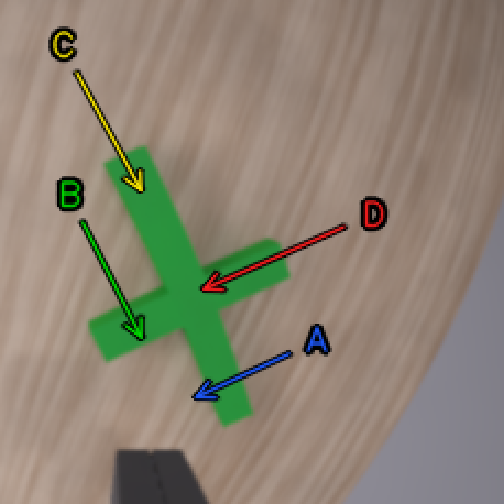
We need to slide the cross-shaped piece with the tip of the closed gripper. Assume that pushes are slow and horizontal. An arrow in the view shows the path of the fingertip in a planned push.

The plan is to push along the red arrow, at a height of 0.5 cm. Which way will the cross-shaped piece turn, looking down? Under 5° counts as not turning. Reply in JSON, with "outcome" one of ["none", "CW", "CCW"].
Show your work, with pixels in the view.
The push goes from (344, 227) to (204, 288).
In the view, it goes mostly left.
The center of mass is at (190, 297).
The push's line passes through the center of mass.
Pushing left, through the center of mass, slides it with almost no turn.
Answer: {"outcome": "none"}
